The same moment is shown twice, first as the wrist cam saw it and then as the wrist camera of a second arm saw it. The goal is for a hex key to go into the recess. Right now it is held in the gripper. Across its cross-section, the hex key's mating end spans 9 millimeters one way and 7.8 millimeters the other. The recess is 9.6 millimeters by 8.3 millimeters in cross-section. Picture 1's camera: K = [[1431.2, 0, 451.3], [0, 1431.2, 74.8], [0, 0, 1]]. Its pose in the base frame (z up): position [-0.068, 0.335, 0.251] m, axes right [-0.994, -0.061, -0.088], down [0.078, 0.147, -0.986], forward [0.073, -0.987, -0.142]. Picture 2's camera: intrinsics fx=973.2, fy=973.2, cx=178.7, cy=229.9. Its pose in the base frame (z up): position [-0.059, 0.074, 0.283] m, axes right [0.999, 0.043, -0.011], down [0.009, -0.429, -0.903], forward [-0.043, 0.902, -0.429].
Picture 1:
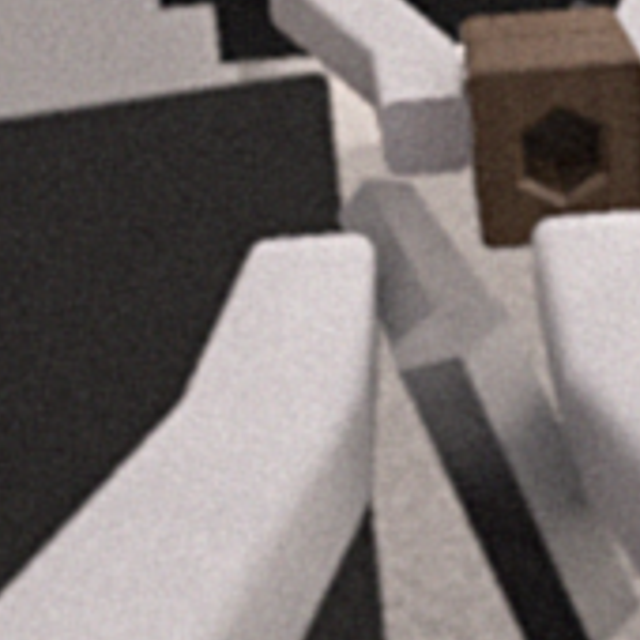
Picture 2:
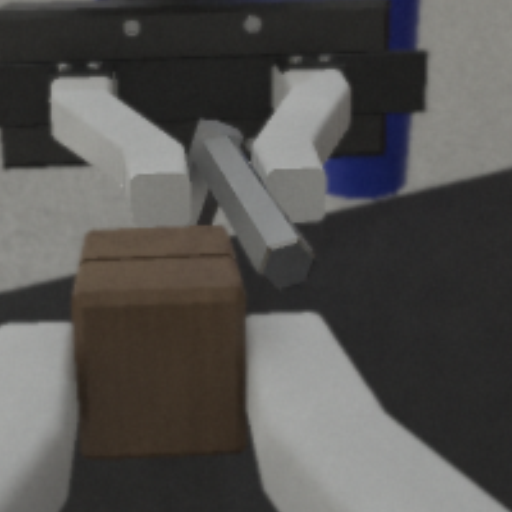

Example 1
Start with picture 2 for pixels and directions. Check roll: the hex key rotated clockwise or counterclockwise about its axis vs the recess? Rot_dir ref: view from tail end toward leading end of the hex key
counterclockwise
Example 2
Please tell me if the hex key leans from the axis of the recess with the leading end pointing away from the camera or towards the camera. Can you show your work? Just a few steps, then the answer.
Leading end at (288, 266)
50 mm back along its center line: (213, 148)
If it were straight, that would be at (251, 180)
The difference has a component of 41.0 px towards the camera
At about 5.06 px/mm, that's 41.0 / 5.06 = 8.1 mm
Its tail end leans asin(8.1 / 50) = 9° that way, so its leading end points away from the camera
Answer: away
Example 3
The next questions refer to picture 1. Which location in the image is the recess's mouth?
(562, 156)
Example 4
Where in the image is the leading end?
(382, 217)
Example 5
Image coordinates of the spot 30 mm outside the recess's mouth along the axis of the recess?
(599, 273)
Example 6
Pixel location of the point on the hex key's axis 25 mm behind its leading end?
(420, 288)
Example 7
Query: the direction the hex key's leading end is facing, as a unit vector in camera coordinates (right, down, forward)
[-0.17, -0.13, 0.98]
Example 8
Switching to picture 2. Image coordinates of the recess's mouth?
(158, 299)
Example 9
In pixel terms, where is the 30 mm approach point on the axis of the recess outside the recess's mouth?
(156, 231)
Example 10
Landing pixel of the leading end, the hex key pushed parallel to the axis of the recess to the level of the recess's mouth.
(301, 296)
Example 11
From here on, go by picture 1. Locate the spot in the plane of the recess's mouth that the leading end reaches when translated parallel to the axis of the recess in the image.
(384, 174)
